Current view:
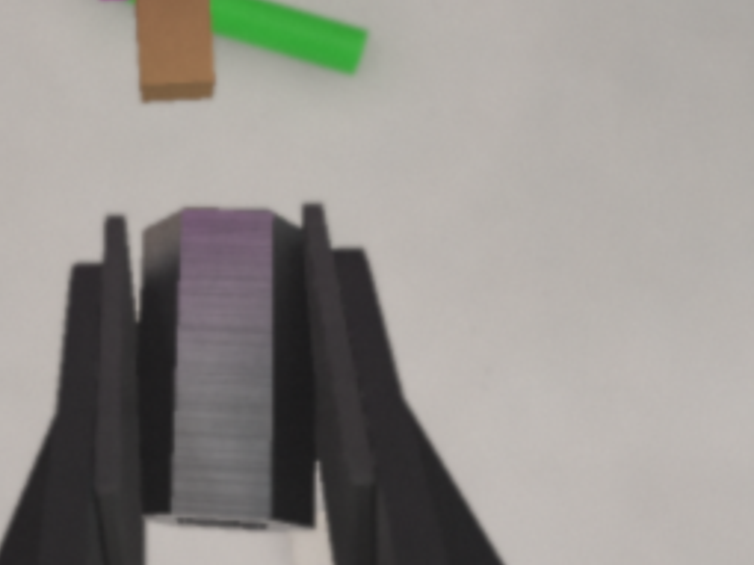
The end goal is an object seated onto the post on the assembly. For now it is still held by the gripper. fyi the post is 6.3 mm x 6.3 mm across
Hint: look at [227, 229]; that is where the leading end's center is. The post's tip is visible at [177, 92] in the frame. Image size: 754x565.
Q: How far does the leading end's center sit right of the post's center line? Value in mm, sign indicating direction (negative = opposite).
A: +3.4

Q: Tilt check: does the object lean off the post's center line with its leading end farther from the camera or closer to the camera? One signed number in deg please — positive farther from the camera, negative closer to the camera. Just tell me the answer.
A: +9

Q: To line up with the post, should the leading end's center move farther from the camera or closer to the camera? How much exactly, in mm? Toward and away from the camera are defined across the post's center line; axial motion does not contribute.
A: farther, 1.5 mm

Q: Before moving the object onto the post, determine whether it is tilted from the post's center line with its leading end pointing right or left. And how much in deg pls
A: right, 5 degrees
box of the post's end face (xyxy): [139, 80, 216, 103]
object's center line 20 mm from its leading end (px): [222, 482]
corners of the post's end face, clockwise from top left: [139, 85], [216, 80], [212, 99], [140, 103]
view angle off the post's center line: 76 degrees
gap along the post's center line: 12.2 mm
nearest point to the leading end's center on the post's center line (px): [186, 234]
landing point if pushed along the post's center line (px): [216, 85]
